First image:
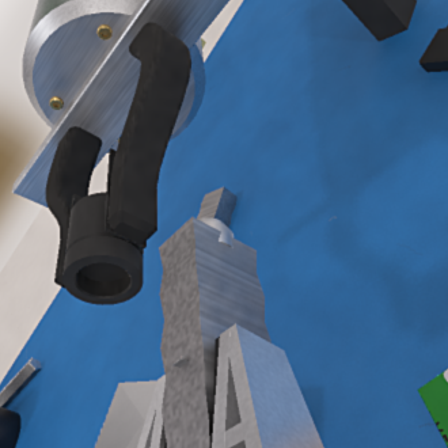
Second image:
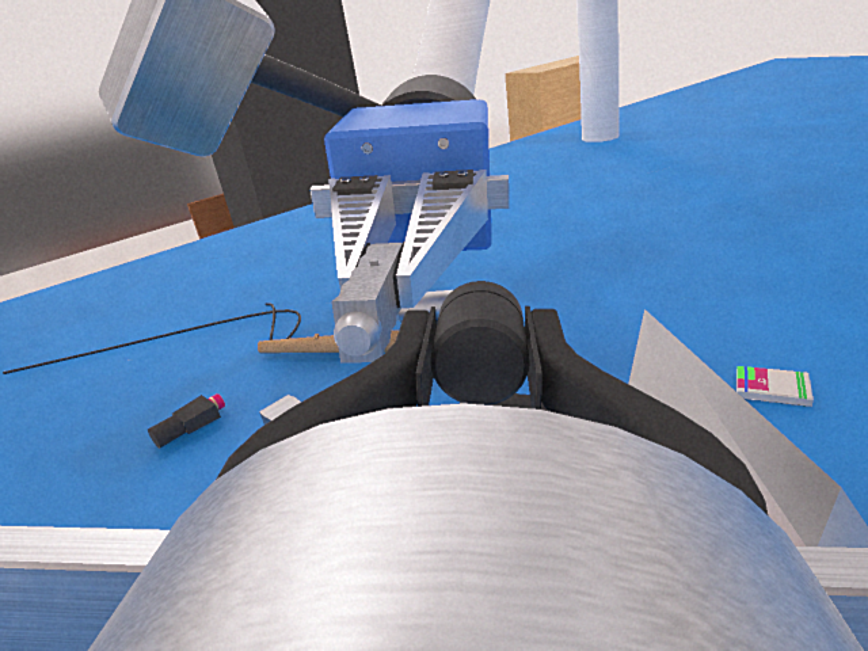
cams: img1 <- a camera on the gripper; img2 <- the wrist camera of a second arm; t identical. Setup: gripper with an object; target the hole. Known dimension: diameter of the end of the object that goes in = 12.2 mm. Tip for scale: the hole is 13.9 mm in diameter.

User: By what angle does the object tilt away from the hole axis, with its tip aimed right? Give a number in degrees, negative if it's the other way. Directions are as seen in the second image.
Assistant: 0.0
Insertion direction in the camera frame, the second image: [-0.08, 0.41, -0.91]
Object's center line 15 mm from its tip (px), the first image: (211, 283)
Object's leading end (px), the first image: (206, 231)
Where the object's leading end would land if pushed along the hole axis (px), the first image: (205, 217)
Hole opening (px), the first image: (103, 281)
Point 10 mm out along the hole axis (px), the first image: (101, 312)
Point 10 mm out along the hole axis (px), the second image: (481, 305)
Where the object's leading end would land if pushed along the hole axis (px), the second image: (349, 348)
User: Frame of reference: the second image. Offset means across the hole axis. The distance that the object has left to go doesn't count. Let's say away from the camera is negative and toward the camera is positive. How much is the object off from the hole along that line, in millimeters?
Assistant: -17 mm
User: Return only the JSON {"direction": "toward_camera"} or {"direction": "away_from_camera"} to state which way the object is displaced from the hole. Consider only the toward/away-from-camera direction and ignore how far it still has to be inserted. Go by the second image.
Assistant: {"direction": "away_from_camera"}
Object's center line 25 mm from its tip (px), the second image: (370, 305)
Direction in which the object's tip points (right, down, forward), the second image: [-0.08, 0.41, -0.91]
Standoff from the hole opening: 5 mm
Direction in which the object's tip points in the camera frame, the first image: [-0.07, -0.74, 0.67]
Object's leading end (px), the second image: (353, 340)
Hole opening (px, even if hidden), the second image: (480, 320)
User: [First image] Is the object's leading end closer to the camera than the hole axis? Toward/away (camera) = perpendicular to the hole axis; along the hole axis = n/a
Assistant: Yes
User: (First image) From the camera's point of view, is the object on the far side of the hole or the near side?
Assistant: The near side
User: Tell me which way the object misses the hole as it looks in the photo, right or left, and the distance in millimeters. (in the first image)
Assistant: Right, 25 millimeters
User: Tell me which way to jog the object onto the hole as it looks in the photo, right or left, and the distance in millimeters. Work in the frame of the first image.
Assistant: Left, 25 millimeters
